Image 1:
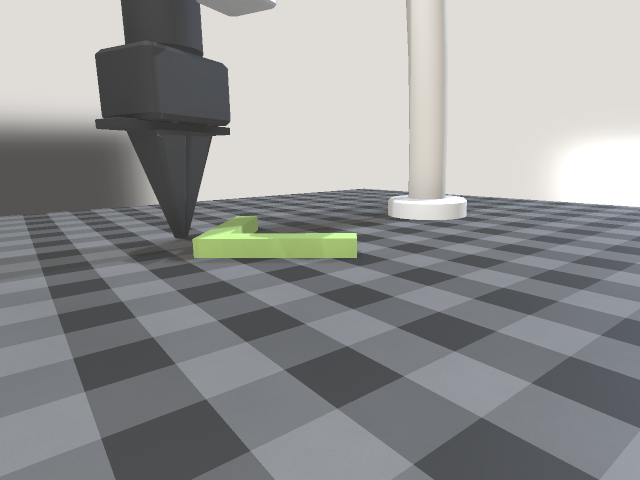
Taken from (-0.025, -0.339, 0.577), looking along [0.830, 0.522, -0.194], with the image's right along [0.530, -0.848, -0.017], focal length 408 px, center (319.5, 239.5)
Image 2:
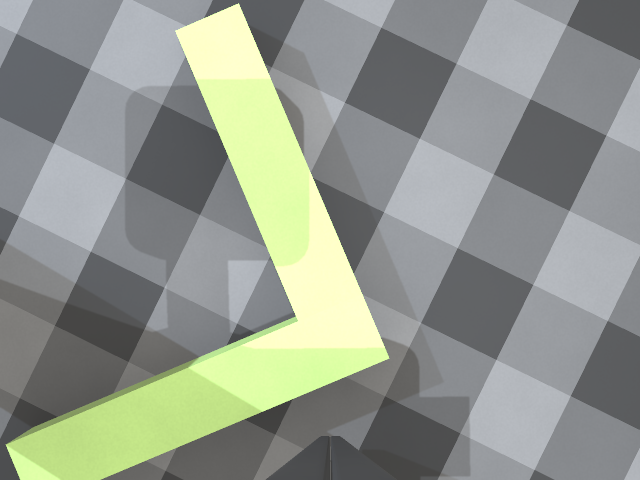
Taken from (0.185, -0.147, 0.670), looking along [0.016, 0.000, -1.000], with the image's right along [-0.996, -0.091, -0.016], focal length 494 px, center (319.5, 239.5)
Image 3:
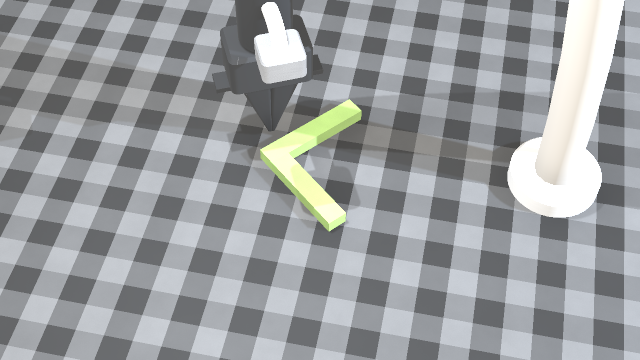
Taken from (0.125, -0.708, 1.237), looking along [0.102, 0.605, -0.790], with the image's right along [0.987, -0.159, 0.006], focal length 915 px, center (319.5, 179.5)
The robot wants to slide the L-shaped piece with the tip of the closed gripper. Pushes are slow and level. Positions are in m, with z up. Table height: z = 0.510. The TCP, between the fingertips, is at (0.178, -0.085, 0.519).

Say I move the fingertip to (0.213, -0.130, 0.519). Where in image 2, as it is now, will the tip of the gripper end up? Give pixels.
(232, 289)

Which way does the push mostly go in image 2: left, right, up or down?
up

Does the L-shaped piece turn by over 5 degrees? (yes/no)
no
